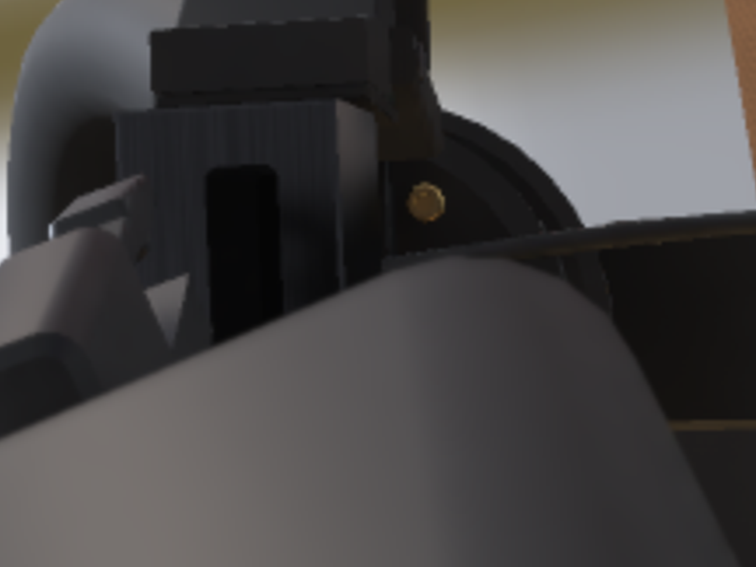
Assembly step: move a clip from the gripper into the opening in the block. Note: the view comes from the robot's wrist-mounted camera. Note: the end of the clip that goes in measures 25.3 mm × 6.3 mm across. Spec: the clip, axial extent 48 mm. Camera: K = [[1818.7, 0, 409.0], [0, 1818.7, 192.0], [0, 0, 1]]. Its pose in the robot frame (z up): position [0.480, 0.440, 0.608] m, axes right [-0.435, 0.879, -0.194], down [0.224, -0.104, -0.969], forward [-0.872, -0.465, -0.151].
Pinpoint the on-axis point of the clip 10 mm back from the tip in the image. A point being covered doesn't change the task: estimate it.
[154, 356]
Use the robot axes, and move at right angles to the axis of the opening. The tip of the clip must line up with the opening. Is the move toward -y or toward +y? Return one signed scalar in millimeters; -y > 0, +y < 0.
0
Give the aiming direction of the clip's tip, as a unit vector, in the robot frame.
[-0.88, -0.47, 0.11]
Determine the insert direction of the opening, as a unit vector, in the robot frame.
[-0.91, -0.36, -0.19]
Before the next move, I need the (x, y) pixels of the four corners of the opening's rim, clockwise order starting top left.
[203, 167], [277, 163], [289, 432], [215, 435]
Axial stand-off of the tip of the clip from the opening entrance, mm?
Hard to tell when looking along the axis: roughly 28 to 46 mm. A side view would settle it.
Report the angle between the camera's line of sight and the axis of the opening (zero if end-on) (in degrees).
12°
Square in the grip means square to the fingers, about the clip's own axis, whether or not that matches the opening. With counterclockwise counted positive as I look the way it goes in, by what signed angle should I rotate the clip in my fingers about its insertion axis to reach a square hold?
3°
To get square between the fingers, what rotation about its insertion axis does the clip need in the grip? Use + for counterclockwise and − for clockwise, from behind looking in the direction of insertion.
3°
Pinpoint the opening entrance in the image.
[246, 299]
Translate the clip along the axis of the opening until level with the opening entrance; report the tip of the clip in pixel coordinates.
[246, 296]
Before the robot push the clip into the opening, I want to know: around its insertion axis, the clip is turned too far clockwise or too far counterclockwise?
Too far counterclockwise
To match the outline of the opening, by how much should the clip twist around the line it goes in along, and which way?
Clockwise, 18°.
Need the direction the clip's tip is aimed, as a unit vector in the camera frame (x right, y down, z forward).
[-0.05, -0.25, 0.97]
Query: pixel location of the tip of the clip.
[164, 313]
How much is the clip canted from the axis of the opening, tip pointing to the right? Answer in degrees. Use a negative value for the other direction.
-10
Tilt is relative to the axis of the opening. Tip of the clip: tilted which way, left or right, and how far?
10° to the left
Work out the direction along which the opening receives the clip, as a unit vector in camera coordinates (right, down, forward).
[0.12, 0.01, 0.99]
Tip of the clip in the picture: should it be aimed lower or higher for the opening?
lower
